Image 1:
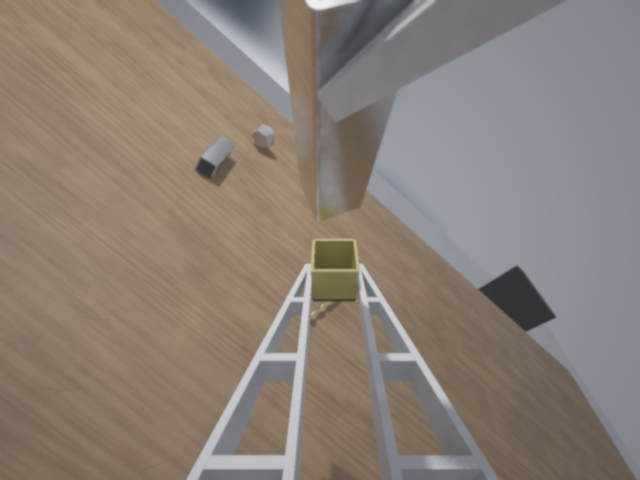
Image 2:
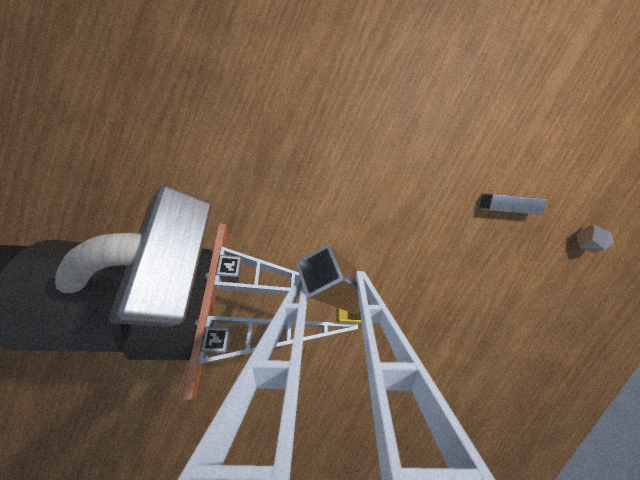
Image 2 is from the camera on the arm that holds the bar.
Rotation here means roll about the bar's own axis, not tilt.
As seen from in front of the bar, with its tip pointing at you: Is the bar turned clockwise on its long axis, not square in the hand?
Yes
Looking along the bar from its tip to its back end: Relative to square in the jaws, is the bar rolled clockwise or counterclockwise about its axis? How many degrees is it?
Clockwise, 23 deg
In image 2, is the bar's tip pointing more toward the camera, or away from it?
Away
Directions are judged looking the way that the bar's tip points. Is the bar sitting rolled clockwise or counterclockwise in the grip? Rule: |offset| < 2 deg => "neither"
Counterclockwise
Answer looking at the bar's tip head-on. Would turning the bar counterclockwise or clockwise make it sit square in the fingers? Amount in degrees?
Counterclockwise, 23 deg
